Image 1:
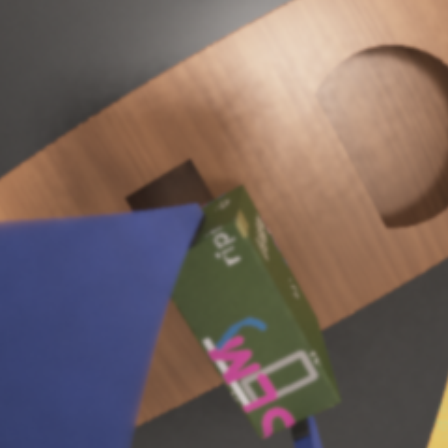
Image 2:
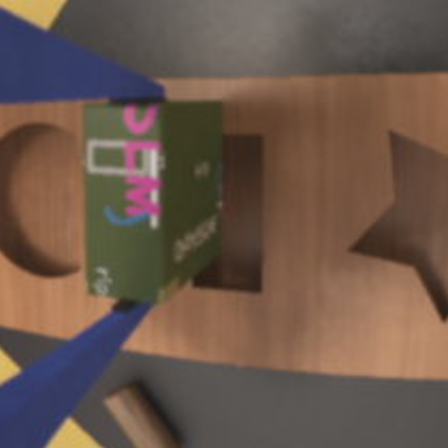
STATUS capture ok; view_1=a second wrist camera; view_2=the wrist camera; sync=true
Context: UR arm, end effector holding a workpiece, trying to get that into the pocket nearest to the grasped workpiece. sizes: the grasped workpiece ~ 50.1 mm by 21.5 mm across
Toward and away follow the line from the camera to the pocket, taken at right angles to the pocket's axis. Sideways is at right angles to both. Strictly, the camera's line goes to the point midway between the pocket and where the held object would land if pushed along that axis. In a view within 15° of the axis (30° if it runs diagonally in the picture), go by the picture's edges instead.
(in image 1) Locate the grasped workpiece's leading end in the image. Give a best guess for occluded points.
(251, 268)
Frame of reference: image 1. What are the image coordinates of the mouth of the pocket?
(200, 249)
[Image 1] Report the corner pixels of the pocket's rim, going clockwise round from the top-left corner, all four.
(124, 198), (190, 158), (274, 298), (209, 334)
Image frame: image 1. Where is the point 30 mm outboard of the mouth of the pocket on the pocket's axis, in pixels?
(194, 276)
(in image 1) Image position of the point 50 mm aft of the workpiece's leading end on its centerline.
(250, 327)
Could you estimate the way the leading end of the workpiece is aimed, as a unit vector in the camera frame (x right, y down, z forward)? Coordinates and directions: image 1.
[0.00, -0.20, 0.98]
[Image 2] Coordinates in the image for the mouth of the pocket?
(226, 214)
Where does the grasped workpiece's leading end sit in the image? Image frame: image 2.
(191, 175)
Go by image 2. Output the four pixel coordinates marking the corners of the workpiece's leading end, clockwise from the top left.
(163, 102), (220, 102), (219, 248), (163, 243)
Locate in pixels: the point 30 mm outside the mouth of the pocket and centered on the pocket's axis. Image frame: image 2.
(197, 232)
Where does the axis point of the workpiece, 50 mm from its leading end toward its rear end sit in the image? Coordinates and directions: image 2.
(132, 200)
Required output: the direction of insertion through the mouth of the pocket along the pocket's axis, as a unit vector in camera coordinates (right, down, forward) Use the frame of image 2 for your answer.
[0.38, 0.02, 0.92]
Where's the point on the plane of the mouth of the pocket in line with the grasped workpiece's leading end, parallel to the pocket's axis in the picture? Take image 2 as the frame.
(194, 174)
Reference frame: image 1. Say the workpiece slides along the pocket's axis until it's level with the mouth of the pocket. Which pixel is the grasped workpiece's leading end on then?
(251, 265)
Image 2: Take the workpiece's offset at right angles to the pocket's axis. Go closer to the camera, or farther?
Closer.
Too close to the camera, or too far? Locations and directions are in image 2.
Too far.
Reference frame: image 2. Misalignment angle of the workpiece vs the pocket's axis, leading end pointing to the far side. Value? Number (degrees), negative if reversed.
1
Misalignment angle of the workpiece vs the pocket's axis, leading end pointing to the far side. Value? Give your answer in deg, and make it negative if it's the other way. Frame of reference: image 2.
1
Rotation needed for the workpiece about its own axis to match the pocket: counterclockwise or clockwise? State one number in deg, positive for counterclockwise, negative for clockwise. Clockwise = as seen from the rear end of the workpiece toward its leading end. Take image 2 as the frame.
1
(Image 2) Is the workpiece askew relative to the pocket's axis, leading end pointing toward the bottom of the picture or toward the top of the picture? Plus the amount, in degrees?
up, 2°
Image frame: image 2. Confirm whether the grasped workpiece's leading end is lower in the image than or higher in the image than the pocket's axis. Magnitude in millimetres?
higher, 16.8 mm
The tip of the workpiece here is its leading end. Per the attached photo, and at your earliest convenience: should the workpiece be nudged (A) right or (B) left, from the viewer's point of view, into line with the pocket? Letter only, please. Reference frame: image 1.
B
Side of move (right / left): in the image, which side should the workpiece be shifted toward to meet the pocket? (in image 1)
Left
